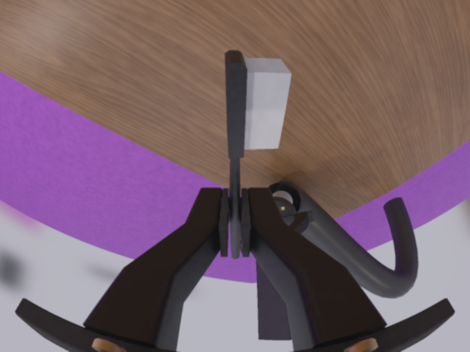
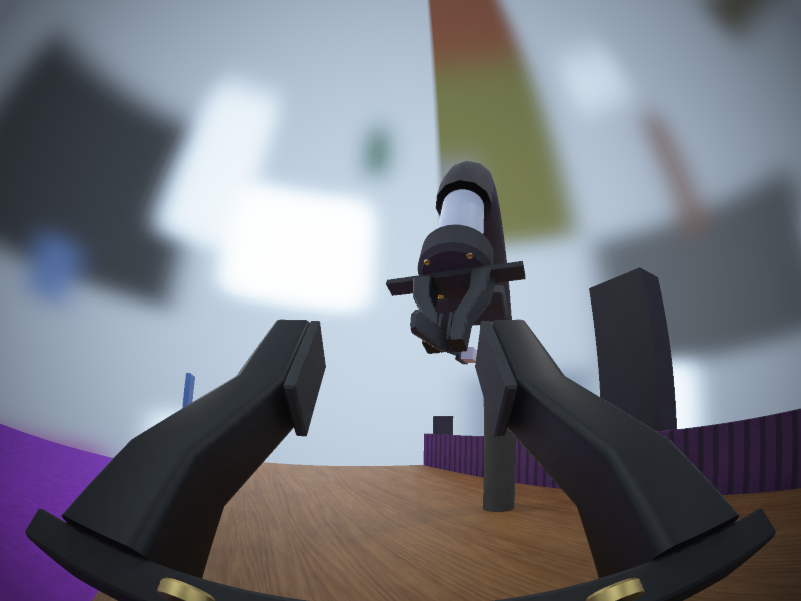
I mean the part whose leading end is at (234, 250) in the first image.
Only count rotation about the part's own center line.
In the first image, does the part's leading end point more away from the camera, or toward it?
Away

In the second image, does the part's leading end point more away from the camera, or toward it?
Toward
